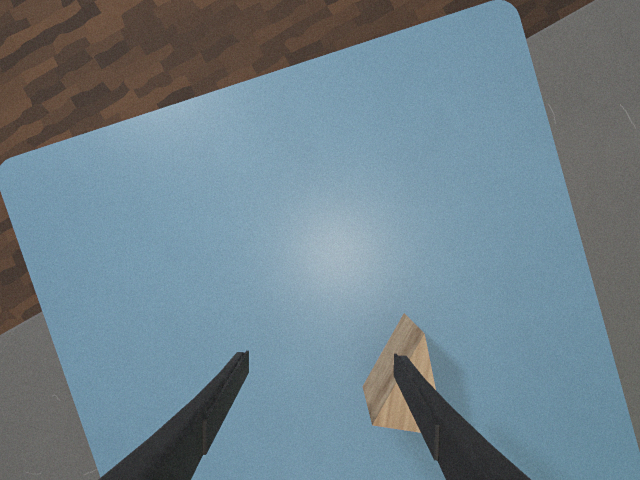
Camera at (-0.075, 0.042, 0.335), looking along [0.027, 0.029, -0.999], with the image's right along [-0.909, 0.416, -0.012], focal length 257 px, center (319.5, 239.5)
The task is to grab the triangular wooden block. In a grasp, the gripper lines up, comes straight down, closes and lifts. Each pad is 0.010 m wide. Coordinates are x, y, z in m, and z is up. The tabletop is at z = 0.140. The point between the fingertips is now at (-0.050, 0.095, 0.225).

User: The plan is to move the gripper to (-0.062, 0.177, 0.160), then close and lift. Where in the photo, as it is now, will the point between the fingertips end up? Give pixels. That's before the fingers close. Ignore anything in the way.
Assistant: (387, 413)

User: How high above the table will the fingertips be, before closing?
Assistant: 0.020 m

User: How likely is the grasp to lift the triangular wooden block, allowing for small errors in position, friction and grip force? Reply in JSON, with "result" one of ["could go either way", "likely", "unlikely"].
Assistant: {"result": "could go either way"}

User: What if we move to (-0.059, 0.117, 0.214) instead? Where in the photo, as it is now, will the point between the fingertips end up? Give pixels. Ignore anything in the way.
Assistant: (359, 385)

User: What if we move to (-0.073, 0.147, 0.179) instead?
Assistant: (390, 385)

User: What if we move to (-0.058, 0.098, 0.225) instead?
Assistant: (341, 363)

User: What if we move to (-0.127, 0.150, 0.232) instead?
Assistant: (550, 417)

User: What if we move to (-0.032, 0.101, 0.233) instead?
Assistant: (288, 402)

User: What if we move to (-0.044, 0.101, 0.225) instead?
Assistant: (316, 382)

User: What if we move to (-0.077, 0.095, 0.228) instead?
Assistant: (379, 341)
